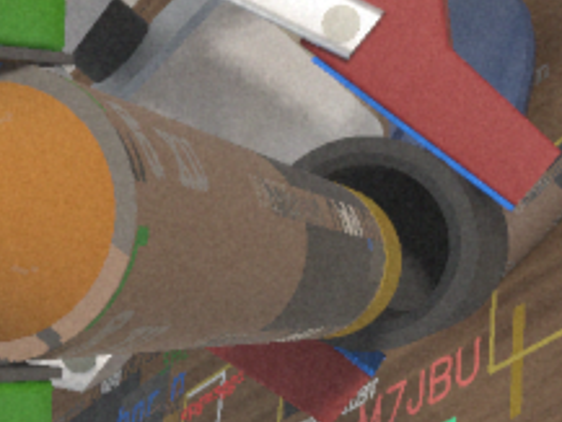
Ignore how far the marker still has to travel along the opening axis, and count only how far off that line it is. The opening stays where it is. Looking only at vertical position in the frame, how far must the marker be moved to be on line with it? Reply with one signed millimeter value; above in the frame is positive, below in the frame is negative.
+1.6 mm
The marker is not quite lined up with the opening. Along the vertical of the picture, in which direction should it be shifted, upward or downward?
Upward
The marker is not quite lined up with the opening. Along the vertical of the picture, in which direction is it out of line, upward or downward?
Downward
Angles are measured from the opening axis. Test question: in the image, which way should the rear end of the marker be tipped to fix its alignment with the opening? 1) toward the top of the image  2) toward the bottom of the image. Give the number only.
2
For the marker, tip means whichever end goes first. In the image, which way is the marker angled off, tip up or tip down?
Tip down
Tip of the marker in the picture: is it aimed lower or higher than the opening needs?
lower
